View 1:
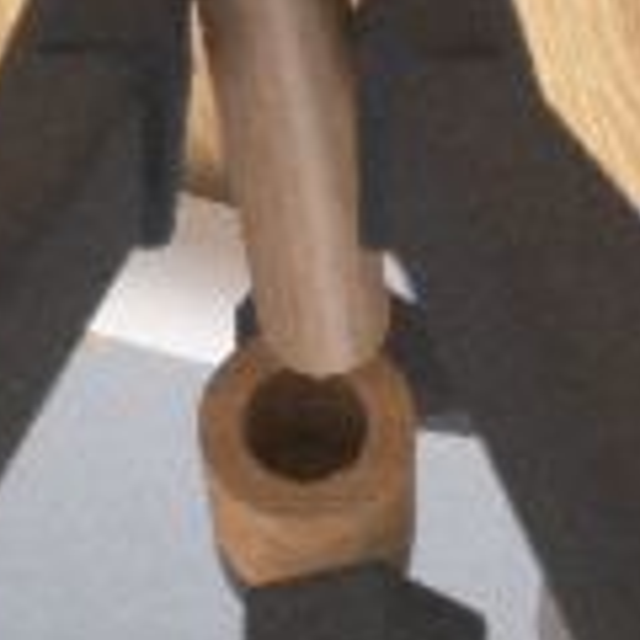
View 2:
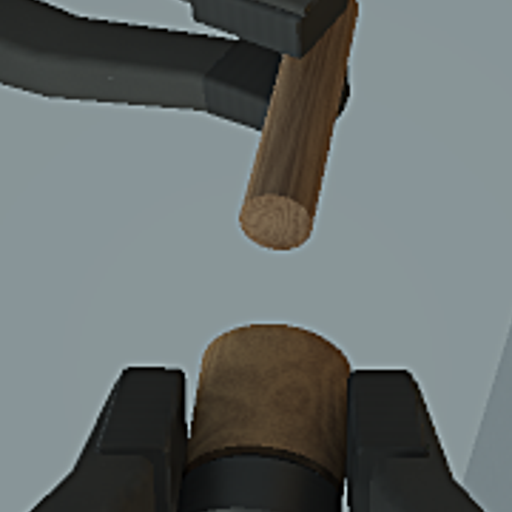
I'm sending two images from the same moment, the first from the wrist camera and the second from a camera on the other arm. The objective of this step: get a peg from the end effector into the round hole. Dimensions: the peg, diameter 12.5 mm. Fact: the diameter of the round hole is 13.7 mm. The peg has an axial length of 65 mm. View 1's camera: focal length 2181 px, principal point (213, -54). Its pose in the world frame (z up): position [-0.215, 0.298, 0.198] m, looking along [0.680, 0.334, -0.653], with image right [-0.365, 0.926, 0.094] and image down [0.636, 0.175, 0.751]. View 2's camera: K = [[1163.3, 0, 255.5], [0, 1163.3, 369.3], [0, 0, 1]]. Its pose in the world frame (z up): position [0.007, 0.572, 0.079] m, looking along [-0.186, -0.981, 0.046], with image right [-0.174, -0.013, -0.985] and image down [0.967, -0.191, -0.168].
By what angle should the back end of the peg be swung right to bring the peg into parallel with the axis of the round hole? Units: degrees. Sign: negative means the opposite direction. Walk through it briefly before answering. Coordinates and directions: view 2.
Tip at (275, 223)
50 mm back along its center line: (317, 50)
If it were straight, that would be at (301, 38)
The difference has a component of 17.9 px right
At about 5.12 px/mm, that's 17.9 / 5.12 = 3.5 mm
Its back end leans asin(3.5 / 50) = 4° that way, so its tip points left
So: -4
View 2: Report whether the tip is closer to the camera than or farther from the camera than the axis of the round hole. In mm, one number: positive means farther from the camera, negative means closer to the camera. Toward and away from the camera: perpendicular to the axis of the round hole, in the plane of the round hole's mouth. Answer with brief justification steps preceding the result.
View 2: tip at (275, 223), round hole at (277, 370)
View 1: tip at (324, 317), round hole at (305, 420)
Let g be the gap along the axis, d the offset away from view 2's camera, and s the offset to the right in view 2
s ≈ -3.3 mm
In view 2 it looks 24.6 mm out along the axis: 0.8 g - 0.6 d - 0.01 s = 24.6
In view 1 it looks 2.6 mm across the axis (right is positive): -1.0 d - 0.05 s = 2.6
Solving: g = 28.9 mm, d = -2.4 mm
So: -2.4
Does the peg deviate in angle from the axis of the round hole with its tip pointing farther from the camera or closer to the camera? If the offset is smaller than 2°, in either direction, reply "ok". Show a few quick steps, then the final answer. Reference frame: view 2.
Tip at (275, 223)
50 mm back along its center line: (317, 50)
If it were straight, that would be at (301, 38)
The difference has a component of 9.8 px farther from the camera
At about 4.21 px/mm, that's 9.8 / 4.21 = 2.3 mm
Its back end leans asin(2.3 / 50) = 3° that way, so its tip points closer to the camera
So: closer
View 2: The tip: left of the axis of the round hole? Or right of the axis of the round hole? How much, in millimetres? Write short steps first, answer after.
Tip at (275, 223), round hole at (277, 370)
Gap along the axis ≈ 28.8 mm
Pushed straight in, it lands at (257, 357)
Its miss has a component of 21.3 px left
Scale that way ≈ 6.45 px/mm
Offset = 21.3 / 6.45 = 3.3 mm
So: 3.3 mm left
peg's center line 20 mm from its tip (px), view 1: (305, 199)
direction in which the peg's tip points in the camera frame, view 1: [0.12, 0.66, 0.75]
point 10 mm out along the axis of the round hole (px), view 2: (283, 320)
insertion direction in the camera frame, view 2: [-0.11, 0.80, -0.60]
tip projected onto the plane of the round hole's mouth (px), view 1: (332, 445)
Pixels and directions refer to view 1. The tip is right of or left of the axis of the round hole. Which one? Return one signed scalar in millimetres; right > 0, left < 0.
2.7
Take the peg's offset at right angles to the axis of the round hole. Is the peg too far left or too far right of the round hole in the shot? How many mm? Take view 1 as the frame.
Right, 2.7 mm
